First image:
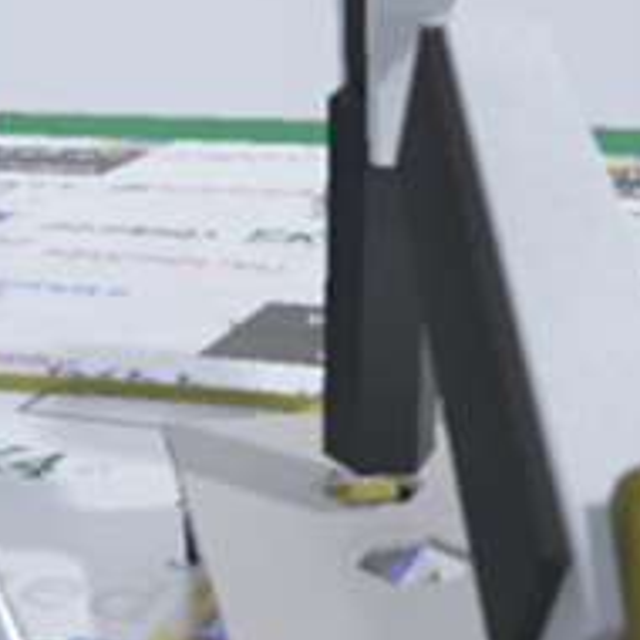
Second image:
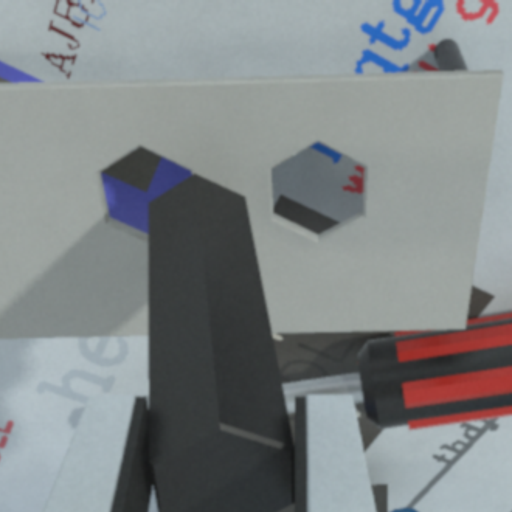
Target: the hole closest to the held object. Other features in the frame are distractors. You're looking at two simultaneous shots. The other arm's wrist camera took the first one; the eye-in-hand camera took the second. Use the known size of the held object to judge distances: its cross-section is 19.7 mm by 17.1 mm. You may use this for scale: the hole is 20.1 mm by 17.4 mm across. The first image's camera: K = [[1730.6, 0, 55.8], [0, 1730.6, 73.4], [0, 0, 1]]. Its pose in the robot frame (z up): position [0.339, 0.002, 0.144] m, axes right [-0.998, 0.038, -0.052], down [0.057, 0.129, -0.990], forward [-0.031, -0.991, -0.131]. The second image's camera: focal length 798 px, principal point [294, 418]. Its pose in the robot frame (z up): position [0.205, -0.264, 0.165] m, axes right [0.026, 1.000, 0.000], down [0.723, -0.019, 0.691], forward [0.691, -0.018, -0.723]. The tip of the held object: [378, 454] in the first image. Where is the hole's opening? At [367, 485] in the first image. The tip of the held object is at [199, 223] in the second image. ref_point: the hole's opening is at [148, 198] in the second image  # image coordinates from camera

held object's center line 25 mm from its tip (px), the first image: [381, 319]
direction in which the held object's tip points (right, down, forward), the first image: [0.02, 0.96, 0.26]
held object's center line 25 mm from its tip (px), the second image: [206, 300]
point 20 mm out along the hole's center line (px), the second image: [133, 255]
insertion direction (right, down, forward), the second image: [0.00, -0.69, 0.72]
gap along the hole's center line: 10 mm
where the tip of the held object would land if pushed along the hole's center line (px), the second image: [203, 197]
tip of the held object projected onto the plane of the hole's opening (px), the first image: [379, 507]

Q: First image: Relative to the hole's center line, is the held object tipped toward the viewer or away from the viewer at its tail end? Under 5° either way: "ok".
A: toward

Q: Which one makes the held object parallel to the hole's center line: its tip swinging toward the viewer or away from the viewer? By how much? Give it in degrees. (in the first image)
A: 7° toward

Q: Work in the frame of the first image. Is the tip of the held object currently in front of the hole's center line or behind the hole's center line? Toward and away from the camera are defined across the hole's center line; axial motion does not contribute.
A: in front

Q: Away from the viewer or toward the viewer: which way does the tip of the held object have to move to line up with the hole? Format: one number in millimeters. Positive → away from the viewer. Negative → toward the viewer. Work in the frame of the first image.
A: +10

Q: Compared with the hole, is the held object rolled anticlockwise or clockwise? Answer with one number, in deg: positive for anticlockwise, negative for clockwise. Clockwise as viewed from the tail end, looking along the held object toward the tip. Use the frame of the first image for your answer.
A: -1

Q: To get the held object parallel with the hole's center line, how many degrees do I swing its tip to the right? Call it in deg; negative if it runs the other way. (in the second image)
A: +7

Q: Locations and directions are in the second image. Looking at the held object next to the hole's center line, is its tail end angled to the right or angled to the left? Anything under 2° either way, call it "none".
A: right
